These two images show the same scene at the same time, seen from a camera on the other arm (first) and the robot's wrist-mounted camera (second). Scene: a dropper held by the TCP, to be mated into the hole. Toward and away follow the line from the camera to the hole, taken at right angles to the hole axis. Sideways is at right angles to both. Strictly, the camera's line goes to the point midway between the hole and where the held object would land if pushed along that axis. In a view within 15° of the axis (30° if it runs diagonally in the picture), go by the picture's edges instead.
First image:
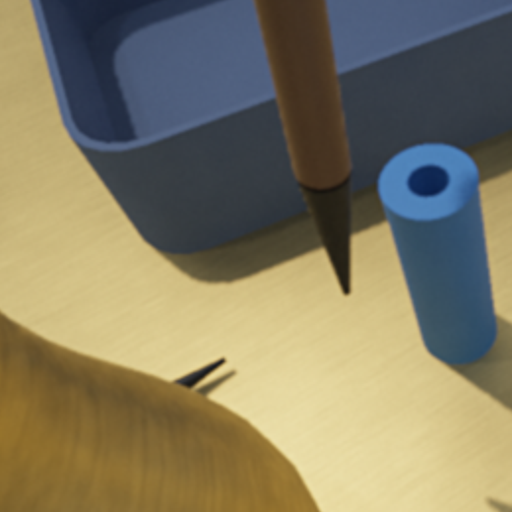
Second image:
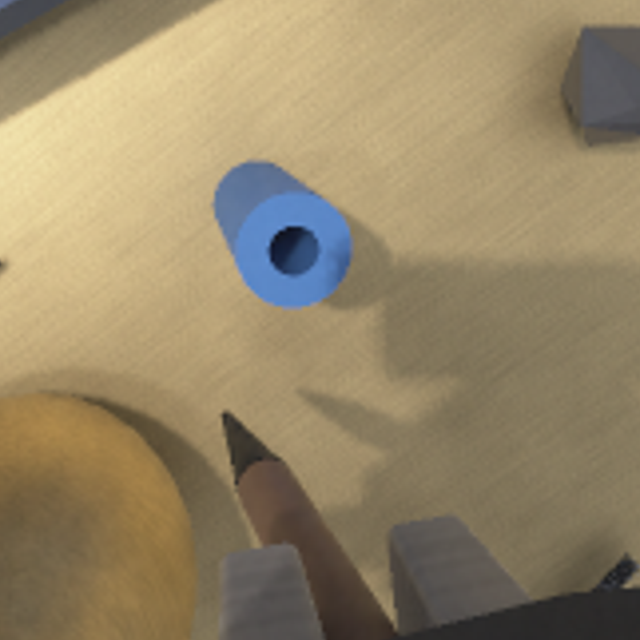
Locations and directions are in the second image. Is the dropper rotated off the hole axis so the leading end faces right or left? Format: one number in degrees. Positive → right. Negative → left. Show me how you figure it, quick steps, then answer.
Leading end at (225, 415)
50 mm back along its center line: (297, 542)
If it were straight, that would be at (256, 556)
The difference has a component of 43.4 px right
At about 7.83 px/mm, that's 43.4 / 7.83 = 5.5 mm
Its rear end leans asin(5.5 / 50) = 6° that way, so its leading end points left
=> -6
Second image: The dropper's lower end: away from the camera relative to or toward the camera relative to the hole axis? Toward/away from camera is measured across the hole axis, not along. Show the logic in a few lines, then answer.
The second image: leading end at (225, 415), hole at (294, 250)
The first image: leading end at (346, 292), hole at (428, 180)
Let g be the gap along the axis, d the offset away from the second image's camera, and s the offset to the right in the second image
s ≈ -22.4 mm
In the second image it looks 15.4 mm out along the axis: 0.24 g + 0.93 d + 0.28 s = 15.4
In the first image it looks -17.2 mm out along the axis: 0.68 g - 0.72 d + 0.1 s = -17.2
Solving: g = 2.1 mm, d = 22.8 mm
=> Away
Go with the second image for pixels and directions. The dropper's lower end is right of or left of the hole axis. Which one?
Left
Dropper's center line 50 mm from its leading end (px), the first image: (304, 75)
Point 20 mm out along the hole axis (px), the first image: (413, 107)
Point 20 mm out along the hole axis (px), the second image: (313, 275)
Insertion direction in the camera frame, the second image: [-0.08, -0.24, 0.97]
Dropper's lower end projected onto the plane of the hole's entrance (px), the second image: (224, 410)
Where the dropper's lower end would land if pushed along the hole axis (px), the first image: (349, 298)
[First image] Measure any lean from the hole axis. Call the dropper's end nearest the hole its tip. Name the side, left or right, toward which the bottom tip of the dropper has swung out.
left
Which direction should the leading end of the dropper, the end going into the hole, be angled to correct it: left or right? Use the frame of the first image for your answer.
right
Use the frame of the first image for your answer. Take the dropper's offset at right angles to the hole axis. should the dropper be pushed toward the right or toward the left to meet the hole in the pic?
toward the right
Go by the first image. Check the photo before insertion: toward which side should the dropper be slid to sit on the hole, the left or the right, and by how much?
The right, 21.3 mm
